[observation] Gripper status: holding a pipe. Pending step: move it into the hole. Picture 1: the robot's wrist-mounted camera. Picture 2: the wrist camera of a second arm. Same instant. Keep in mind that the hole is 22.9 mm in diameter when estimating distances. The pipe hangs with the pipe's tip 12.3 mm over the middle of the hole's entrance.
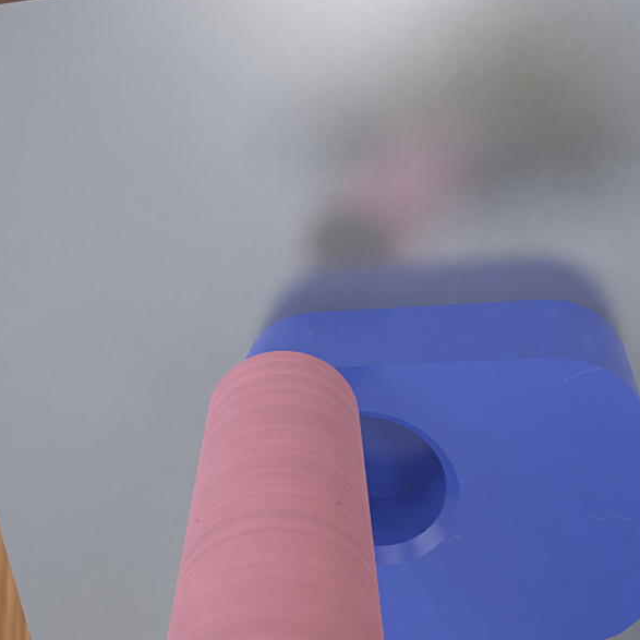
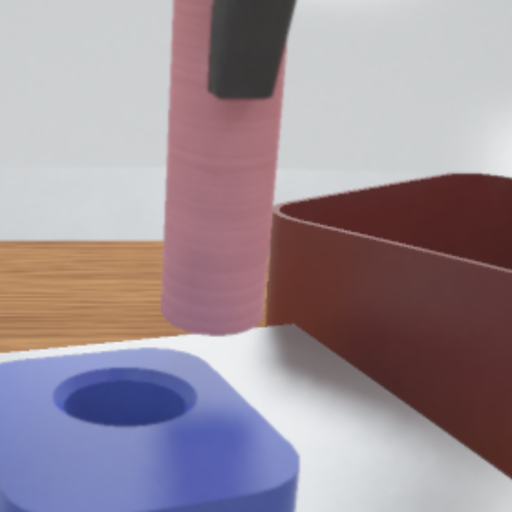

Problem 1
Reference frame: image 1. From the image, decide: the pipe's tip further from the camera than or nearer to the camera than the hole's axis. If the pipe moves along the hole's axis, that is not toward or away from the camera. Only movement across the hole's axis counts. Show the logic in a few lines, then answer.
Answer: Image 1: tip at (283, 417), hole at (368, 490)
Image 2: tip at (211, 310), hole at (124, 394)
Let g be the gap along the axis, d the offset away from image 1's camera, and s the offset to the right in image 1
s ≈ -14.2 mm
In image 1 it looks -6.6 mm out along the axis: 0.58 g + 0.81 d + 0.07 s = -6.6
In image 2 it looks 16.6 mm out along the axis: 0.91 g + 0.03 d - 0.41 s = 16.6
Solving: g = 12.4 mm, d = -15.8 mm
Answer: nearer
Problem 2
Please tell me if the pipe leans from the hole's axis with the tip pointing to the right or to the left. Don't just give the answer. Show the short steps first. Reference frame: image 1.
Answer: Tip at (283, 417)
30 mm back along its center line: (278, 577)
If it were straight, that would be at (223, 570)
The difference has a component of 54.3 px to the right
At about 9.85 px/mm, that's 54.3 / 9.85 = 5.5 mm
Its tail end leans asin(5.5 / 30) = 11° that way, so its tip points to the left
Answer: left
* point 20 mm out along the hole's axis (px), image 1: (351, 582)
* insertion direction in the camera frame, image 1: [0.19, -0.32, 0.93]
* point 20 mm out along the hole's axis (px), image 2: (125, 291)
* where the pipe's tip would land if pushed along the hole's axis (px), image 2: (209, 368)
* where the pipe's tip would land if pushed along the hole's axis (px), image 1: (300, 373)
